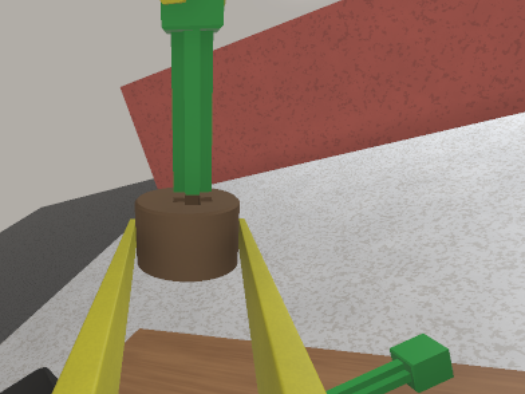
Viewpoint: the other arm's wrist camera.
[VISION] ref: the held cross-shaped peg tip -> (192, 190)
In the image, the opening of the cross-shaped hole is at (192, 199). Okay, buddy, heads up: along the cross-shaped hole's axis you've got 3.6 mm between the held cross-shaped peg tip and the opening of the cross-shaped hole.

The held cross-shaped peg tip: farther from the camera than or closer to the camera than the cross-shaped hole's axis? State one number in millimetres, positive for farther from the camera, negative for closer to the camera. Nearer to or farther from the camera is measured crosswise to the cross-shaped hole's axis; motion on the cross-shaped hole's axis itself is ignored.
+0.1
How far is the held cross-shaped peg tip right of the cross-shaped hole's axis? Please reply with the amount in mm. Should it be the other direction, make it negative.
+0.1
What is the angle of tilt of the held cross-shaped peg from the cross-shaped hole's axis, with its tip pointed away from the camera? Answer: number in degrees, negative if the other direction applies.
0
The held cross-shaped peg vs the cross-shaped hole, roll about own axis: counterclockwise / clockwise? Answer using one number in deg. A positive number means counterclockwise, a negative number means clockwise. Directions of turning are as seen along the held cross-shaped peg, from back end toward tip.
0
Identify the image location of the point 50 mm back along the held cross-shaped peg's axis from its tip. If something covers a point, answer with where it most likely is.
(192, 49)
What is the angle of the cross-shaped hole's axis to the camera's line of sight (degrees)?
74°
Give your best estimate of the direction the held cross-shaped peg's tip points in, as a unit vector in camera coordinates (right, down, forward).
[0.02, 0.94, 0.34]
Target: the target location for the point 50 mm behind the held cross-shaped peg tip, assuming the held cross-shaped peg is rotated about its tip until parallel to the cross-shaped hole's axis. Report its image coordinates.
(192, 49)
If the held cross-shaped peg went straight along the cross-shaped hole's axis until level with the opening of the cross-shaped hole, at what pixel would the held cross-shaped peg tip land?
(192, 199)
